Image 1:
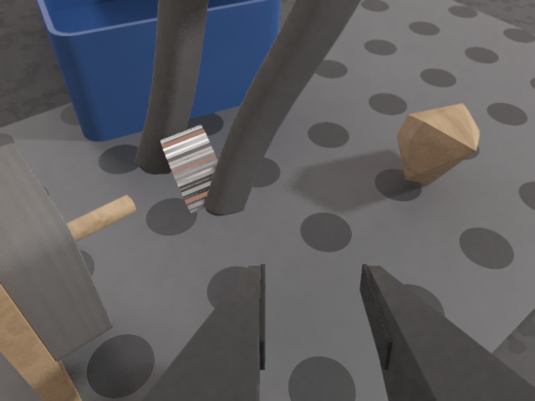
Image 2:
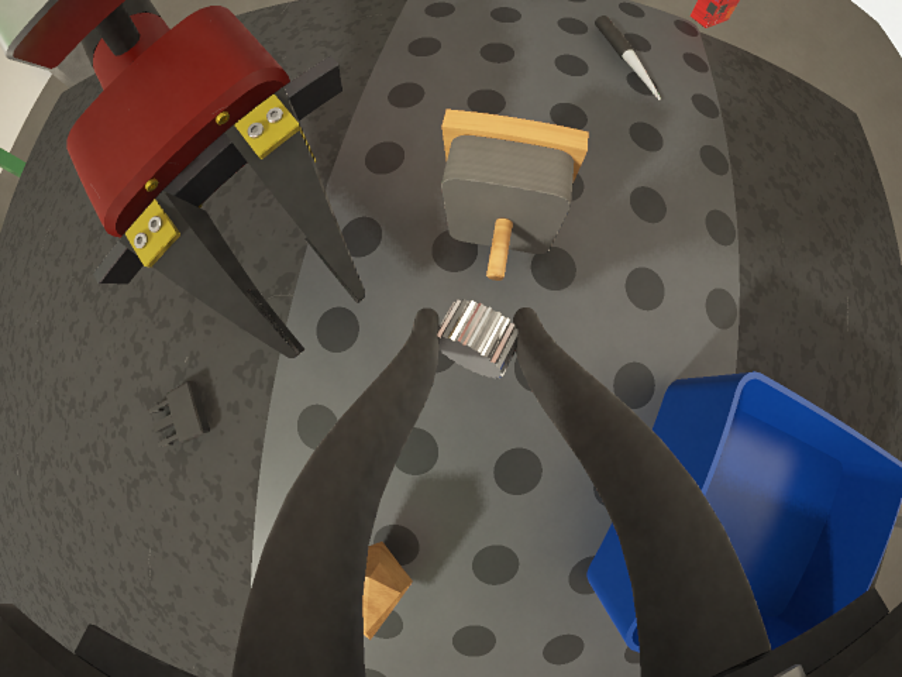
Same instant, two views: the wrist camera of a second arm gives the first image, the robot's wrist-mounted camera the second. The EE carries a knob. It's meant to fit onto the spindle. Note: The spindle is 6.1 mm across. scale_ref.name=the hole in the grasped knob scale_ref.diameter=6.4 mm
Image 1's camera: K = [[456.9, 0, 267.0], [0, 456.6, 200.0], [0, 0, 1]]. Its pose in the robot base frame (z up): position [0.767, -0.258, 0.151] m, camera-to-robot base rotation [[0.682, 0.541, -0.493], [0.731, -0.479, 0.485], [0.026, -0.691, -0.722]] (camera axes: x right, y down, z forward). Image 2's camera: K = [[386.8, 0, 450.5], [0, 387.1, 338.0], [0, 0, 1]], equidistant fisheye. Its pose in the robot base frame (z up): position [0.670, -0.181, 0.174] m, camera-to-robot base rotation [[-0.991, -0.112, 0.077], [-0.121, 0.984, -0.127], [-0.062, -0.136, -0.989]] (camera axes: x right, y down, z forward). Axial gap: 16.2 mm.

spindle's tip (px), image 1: (131, 203)
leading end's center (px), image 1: (176, 177)
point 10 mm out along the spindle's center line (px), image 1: (159, 189)
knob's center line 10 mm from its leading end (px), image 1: (204, 165)
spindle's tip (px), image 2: (494, 278)
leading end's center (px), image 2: (486, 322)
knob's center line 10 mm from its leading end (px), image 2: (472, 348)
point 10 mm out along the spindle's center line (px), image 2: (490, 305)
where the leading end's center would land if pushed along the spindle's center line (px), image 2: (494, 276)
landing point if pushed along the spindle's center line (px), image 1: (130, 199)

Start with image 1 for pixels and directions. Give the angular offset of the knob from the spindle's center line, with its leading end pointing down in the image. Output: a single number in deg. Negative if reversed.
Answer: -4

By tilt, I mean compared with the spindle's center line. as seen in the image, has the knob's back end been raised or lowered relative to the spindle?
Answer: it's been lowered.

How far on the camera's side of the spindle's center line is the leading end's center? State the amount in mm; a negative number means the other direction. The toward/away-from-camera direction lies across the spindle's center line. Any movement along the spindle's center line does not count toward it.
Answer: 1.5

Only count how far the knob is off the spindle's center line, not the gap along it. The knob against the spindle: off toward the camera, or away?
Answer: toward the camera

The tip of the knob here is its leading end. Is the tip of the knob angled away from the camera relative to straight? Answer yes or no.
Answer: yes

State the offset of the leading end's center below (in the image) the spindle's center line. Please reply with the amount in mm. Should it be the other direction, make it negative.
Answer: -1.1

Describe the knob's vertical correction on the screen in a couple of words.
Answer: Move it down
